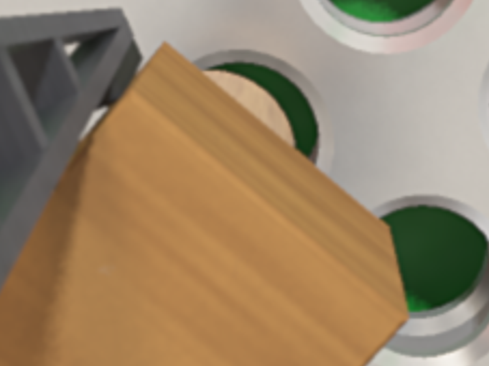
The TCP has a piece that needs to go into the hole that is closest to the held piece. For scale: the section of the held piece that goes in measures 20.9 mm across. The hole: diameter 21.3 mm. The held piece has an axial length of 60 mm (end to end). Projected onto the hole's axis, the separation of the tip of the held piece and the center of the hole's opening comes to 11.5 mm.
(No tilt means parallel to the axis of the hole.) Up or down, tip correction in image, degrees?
Down 2°

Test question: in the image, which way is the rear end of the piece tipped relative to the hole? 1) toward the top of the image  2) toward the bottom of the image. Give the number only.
2

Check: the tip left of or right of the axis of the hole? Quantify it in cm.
0.3 cm left

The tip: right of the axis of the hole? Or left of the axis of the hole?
left

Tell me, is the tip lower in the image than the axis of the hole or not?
no

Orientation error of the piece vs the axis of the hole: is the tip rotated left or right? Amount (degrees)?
2° left

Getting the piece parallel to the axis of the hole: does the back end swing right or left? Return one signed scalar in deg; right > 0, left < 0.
-2

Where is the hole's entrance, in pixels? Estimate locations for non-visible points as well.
x=239, y=143

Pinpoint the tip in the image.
x=210, y=151

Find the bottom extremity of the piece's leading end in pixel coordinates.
x=210, y=217

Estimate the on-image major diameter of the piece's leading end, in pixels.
137

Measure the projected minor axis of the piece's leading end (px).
132

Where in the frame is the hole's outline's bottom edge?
x=239, y=221

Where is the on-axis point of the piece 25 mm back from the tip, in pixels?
x=193, y=209

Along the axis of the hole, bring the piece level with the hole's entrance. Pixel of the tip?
x=218, y=132

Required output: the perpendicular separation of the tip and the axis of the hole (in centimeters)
0.3
